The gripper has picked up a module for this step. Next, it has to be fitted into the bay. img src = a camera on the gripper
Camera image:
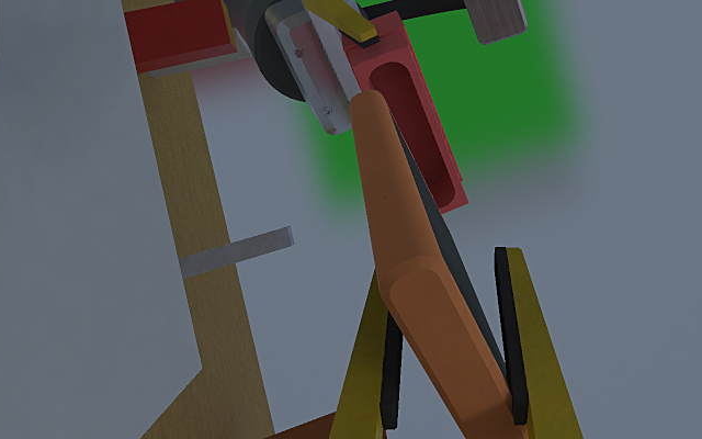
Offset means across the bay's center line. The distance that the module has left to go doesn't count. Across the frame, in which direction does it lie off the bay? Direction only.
left
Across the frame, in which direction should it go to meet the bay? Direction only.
right
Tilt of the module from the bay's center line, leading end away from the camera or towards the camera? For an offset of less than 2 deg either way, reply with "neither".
Away
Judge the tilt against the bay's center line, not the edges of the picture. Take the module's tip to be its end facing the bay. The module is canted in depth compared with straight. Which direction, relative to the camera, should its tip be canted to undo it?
Toward the camera
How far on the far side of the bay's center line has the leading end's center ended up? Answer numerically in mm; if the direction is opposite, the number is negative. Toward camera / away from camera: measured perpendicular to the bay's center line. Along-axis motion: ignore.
-7.0
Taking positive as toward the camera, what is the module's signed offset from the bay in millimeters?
+7.0 mm
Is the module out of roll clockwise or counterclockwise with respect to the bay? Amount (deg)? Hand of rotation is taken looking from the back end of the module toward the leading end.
Counterclockwise, 3 deg
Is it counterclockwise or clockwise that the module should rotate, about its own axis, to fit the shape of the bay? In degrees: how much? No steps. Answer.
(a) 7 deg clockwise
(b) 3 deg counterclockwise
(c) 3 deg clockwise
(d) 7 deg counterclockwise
c
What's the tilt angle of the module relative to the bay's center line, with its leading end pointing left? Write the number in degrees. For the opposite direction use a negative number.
2
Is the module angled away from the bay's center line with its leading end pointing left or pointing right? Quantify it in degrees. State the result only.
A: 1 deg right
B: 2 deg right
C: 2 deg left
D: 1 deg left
C
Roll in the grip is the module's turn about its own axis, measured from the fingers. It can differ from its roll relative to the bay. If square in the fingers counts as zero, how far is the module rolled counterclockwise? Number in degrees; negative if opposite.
21
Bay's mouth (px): [414, 140]
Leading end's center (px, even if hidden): [402, 174]
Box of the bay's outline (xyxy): [363, 56, 459, 214]
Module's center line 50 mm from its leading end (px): [439, 284]
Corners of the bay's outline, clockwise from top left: [363, 72], [403, 56], [459, 200], [424, 214]
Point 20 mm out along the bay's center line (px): [424, 168]
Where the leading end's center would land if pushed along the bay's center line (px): [391, 128]
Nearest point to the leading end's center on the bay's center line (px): [430, 187]
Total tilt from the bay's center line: 3 deg
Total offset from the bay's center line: 9.6 mm
